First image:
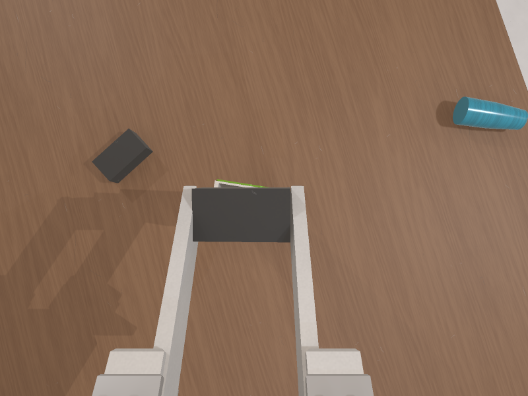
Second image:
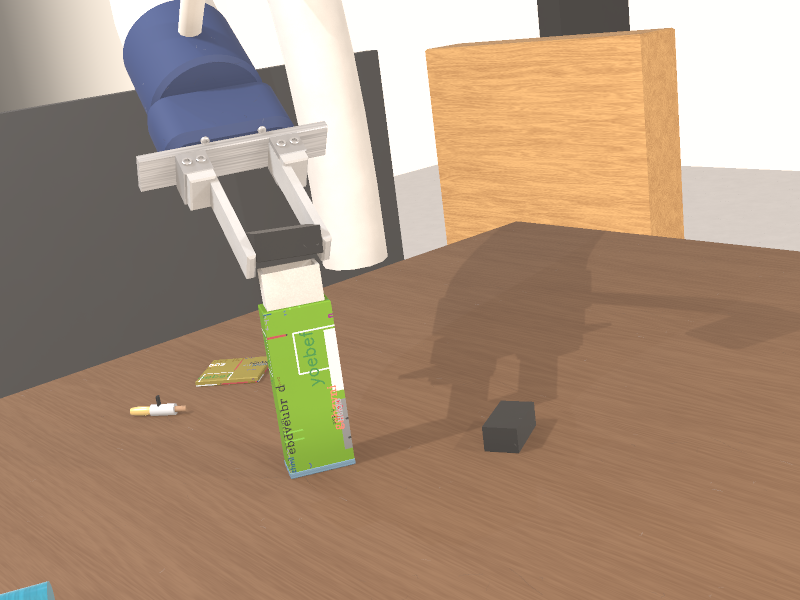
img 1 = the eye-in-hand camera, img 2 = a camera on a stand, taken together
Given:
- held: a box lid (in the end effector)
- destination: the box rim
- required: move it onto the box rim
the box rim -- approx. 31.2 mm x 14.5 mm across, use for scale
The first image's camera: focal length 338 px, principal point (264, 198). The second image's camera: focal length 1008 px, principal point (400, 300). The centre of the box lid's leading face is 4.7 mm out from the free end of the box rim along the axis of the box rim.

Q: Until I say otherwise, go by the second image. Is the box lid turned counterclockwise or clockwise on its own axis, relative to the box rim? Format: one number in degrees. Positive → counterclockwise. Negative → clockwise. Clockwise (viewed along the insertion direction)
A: 9

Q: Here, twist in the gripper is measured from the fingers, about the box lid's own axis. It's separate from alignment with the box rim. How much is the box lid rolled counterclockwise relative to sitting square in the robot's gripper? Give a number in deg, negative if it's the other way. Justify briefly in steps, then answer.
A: Across its leading end, its midline runs from (252, 261) to (317, 251)
Square in the fingers, that would run from (252, 261) to (317, 251)
So it's rolled about 0°
=> 0

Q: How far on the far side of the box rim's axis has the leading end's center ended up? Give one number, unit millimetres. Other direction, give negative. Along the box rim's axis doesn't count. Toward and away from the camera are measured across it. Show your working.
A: Leading end at (285, 256), box rim at (287, 266)
Gap along the axis ≈ 4.7 mm
Pushed straight on, it lands at (286, 264)
Its miss has a component of 1.7 px away from the camera
Scale that way ≈ 0.44 px/mm
Offset = 1.7 / 0.44 = 3.9 mm
=> 3.9

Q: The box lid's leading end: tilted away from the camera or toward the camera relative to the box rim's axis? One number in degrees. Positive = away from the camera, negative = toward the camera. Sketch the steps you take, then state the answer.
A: If it were straight, the box lid would be seen about 77° from end-on
It's seen about 84° from end-on
Its tail end leans 84 - 77 = 7° away from the camera, so its leading end points toward the camera
=> -7

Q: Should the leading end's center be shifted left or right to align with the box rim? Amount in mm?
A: right, 0.6 mm

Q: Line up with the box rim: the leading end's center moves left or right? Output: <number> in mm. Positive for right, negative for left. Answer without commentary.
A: 0.6

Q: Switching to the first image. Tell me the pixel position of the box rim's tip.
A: (247, 202)

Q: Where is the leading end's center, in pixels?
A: (246, 211)

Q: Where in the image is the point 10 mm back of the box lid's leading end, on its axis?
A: (242, 213)

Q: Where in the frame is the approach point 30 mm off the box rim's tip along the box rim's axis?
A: (242, 198)

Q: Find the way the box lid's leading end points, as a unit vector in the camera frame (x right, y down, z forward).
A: [0.08, -0.06, 1.00]

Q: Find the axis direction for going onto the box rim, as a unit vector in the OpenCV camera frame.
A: [0.01, 0.06, 1.00]

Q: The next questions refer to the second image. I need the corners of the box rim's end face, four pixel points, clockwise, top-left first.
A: (257, 269), (313, 258), (319, 263), (261, 274)

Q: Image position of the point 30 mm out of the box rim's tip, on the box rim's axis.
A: (279, 211)

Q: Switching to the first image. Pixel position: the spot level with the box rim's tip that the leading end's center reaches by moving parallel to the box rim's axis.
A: (246, 211)

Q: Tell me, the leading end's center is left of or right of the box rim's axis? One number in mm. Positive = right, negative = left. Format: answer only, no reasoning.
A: -0.5

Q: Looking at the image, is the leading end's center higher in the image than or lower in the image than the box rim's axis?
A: lower

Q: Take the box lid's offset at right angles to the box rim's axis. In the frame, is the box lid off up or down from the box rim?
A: down
